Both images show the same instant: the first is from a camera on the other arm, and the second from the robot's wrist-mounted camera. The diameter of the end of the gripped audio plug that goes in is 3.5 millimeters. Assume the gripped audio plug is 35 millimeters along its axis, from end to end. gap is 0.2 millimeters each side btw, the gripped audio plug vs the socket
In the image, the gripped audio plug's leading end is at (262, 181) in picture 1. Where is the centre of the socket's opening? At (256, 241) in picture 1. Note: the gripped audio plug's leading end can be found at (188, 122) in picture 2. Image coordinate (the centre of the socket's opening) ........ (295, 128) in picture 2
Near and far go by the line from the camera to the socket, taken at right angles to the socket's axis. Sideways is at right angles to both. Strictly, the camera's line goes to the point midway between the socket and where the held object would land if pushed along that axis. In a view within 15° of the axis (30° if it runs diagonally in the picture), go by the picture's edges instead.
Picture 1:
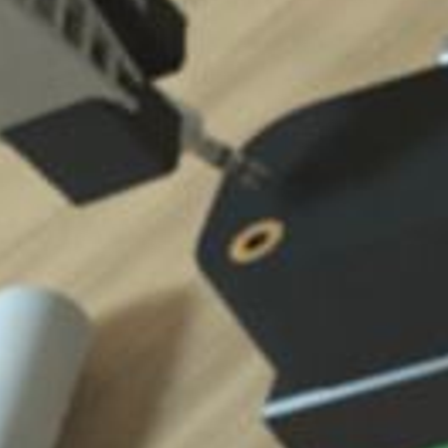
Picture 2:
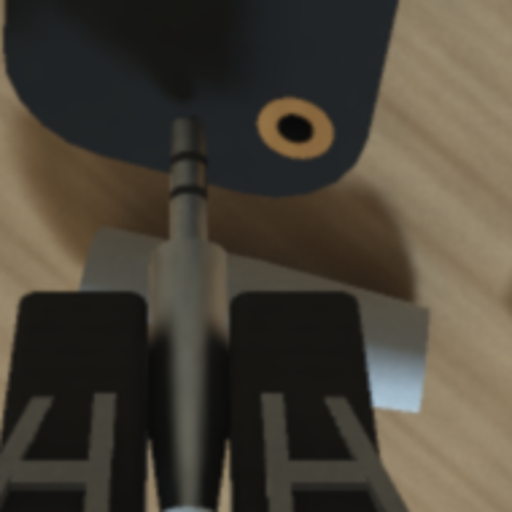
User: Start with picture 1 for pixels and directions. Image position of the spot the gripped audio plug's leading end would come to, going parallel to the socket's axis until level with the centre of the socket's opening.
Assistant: (271, 193)
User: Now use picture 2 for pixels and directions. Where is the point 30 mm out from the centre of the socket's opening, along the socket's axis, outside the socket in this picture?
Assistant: (232, 387)
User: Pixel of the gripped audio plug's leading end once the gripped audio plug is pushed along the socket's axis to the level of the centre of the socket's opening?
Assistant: (194, 106)
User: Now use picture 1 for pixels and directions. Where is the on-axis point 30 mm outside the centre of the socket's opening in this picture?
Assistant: (138, 75)
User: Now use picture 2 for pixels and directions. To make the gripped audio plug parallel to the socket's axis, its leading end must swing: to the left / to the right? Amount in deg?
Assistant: 16.1° right
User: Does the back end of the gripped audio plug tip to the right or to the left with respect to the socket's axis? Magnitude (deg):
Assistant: 16.1° right
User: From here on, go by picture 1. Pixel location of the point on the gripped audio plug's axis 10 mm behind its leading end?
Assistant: (207, 148)
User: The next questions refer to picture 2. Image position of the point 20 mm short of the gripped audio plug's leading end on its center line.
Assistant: (188, 322)
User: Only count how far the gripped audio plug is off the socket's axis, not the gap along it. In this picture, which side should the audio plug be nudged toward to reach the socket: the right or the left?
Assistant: It should be nudged toward the right.
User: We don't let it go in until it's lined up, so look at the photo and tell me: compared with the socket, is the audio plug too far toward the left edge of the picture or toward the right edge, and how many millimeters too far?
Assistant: Toward the left edge, 10 mm
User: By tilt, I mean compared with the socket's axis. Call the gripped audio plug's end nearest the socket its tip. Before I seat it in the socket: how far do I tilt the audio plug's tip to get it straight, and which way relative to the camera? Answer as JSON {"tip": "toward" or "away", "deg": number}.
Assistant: {"tip": "away", "deg": 12.8}
